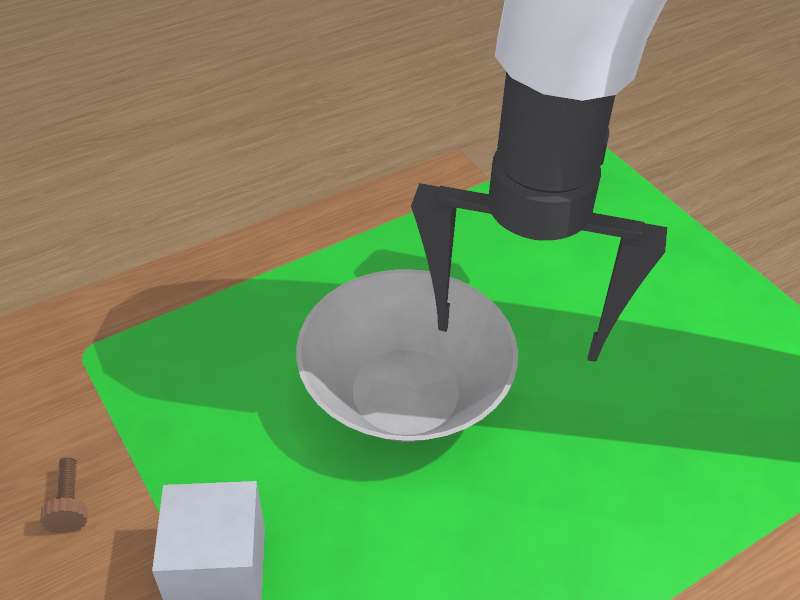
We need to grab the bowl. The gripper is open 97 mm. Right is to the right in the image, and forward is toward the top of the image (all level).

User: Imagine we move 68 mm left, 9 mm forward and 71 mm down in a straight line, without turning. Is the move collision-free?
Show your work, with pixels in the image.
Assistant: Path of the gripper's tip: (516, 343) to (413, 394)
Height above the table: 72 mm to 1 mm
After 70 mm, a finger hits the bowl at (514, 371).
Answer: No
